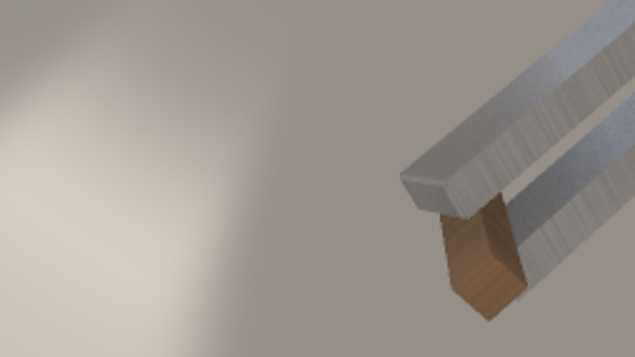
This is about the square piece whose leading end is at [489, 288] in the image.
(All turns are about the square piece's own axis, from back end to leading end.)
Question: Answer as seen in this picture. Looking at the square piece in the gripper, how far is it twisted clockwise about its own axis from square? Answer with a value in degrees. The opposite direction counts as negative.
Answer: -16
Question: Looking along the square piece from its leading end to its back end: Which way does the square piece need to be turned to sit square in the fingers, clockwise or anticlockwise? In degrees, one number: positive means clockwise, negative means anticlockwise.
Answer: 16
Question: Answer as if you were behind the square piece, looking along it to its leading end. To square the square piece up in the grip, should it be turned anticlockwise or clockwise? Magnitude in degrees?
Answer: anticlockwise, 16°
